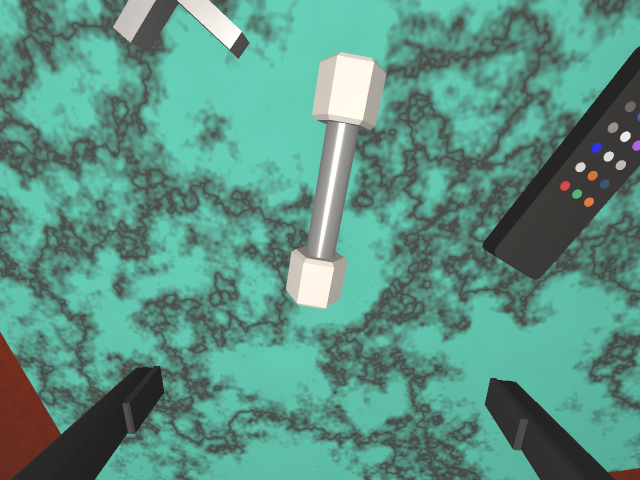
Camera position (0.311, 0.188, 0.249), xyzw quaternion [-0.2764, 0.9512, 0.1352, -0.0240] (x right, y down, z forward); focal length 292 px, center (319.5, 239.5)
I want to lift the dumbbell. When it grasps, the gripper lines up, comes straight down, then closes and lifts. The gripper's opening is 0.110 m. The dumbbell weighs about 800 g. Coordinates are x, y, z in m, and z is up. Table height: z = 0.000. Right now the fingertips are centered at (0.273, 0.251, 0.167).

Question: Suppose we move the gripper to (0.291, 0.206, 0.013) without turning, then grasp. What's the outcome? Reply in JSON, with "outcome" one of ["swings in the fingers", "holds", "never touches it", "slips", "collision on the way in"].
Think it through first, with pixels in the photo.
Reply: Open fingertips: (269, 190) and (407, 193)
Their height above the table: 0.013 m
Way in: clear.
The fingers overlap it by 0.019 m from their tips.
Width at the pads: 0.025 m
Once gripped, the pads press on it about 5° from head-on.
Weight: about 800 g
Center of mass: (330, 193), 0.000 m horizontally from the middle of where it's gripped
The pads can hold that.
Answer: {"outcome": "holds"}
